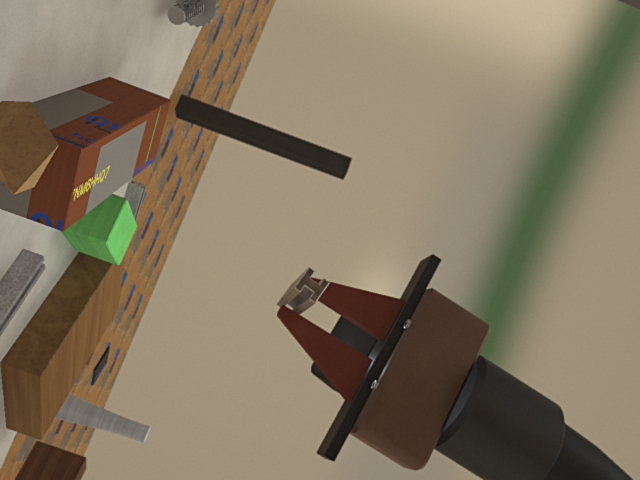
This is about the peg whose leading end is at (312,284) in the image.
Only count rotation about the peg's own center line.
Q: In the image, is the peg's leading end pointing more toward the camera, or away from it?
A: Toward
